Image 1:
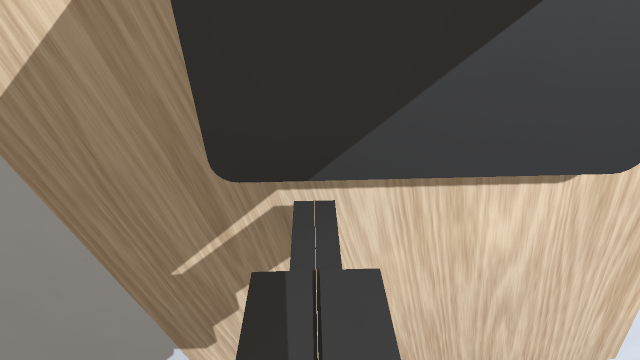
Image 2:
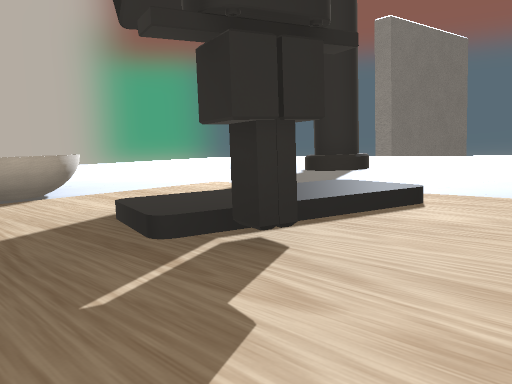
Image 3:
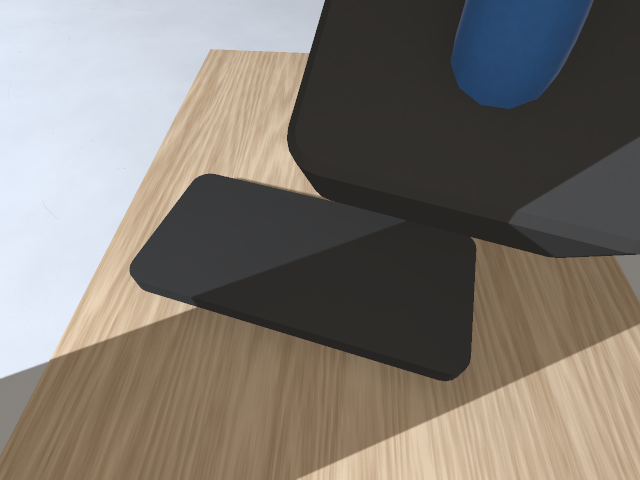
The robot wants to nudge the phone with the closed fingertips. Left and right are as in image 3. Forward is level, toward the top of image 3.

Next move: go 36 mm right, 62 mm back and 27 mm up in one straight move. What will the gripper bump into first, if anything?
Nothing
